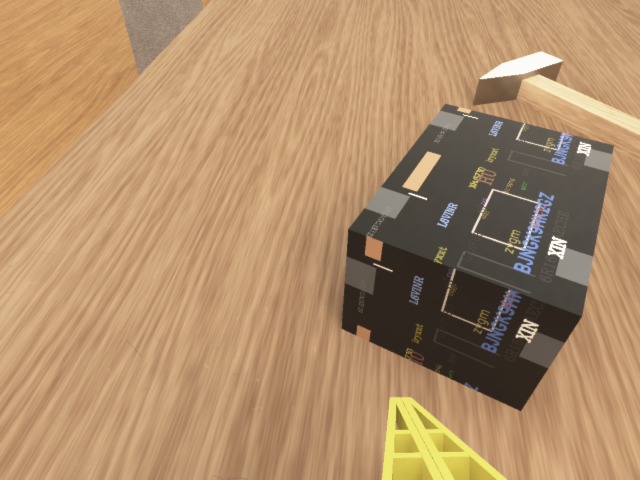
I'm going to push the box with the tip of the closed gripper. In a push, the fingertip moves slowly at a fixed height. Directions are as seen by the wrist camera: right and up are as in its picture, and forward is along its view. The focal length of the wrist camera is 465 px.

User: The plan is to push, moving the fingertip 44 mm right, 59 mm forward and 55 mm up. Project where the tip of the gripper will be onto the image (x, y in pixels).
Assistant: (476, 235)

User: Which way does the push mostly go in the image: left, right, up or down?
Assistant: up

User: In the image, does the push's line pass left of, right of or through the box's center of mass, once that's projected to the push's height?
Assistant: Through it

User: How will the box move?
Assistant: It slides along with almost no turn.

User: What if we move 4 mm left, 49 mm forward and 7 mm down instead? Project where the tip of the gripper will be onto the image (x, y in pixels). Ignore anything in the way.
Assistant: (372, 382)

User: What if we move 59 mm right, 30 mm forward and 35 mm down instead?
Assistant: (540, 469)
